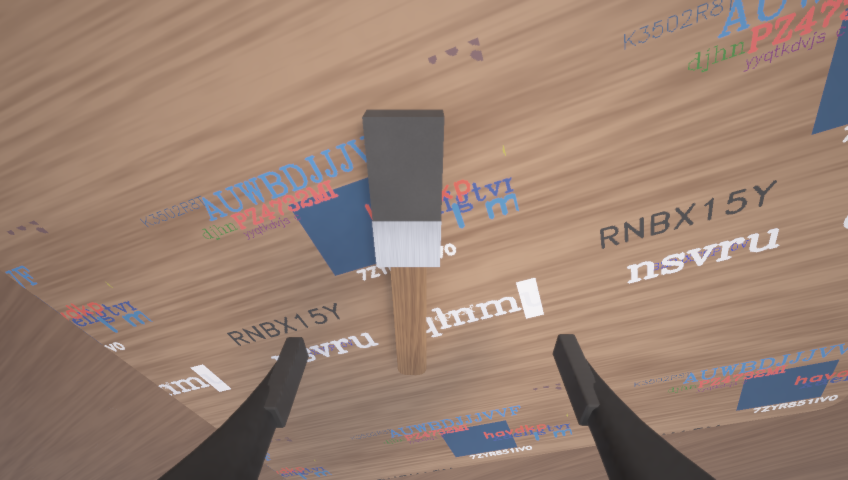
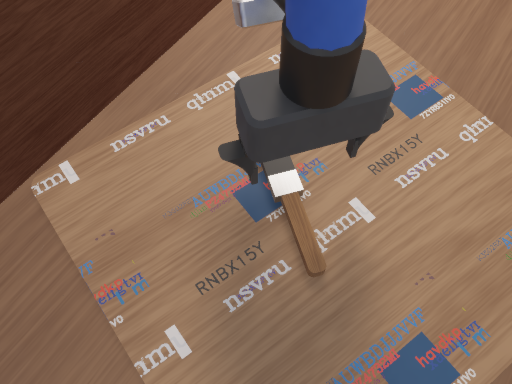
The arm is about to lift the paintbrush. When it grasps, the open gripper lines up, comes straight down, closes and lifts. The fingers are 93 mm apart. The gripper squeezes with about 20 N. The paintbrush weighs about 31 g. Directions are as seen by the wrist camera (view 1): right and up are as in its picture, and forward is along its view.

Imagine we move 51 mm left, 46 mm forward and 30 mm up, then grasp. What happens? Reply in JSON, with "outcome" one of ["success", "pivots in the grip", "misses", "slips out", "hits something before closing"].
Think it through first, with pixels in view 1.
Open fingertips: (238, 260) and (419, 257)
Their height above the table: 6 mm
Way in: a finger hits the paintbrush at (431, 257).
Answer: {"outcome": "hits something before closing"}
